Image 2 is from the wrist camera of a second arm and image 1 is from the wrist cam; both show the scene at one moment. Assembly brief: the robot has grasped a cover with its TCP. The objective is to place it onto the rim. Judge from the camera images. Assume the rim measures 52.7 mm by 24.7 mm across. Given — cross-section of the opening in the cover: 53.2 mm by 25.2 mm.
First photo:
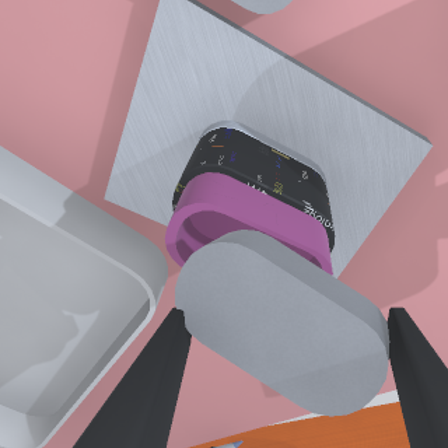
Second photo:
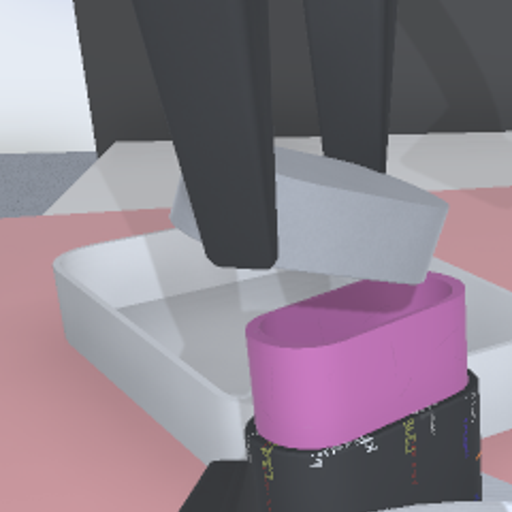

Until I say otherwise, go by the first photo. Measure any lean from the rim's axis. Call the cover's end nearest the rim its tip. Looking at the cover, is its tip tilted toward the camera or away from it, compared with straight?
away
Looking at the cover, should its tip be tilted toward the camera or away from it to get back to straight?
toward
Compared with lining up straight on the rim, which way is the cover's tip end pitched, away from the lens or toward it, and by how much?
Away from the lens, 17°
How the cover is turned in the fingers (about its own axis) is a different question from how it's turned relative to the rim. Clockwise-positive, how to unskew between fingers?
-30°
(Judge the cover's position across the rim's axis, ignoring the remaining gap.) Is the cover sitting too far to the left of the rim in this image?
No
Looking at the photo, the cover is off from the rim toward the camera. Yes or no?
No
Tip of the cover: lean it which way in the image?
Left
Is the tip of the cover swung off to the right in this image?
Yes.
